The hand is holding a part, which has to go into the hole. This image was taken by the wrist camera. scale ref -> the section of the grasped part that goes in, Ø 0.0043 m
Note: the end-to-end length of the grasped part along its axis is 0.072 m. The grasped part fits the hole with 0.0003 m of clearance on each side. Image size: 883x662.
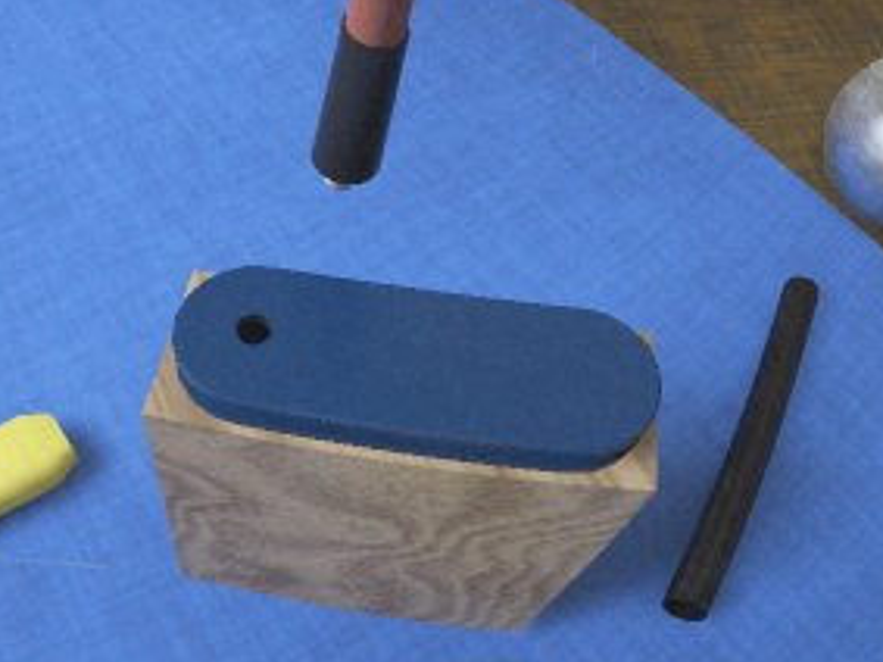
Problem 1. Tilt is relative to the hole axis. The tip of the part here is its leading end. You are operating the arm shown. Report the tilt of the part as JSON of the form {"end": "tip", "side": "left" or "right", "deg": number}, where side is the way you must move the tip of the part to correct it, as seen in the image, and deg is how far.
{"end": "tip", "side": "right", "deg": 6}

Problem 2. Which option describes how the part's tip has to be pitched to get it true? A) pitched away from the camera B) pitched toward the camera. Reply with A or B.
B

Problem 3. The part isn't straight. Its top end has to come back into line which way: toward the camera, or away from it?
away

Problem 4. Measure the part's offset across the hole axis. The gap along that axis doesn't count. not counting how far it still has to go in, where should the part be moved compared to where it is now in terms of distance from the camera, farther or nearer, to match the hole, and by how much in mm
nearer, 19.6 mm

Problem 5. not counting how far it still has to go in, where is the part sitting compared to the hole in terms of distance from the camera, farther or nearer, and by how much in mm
farther, 19.6 mm

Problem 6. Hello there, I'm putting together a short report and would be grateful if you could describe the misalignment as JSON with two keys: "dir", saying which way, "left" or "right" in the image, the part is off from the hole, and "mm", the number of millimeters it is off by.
{"dir": "right", "mm": 11.0}
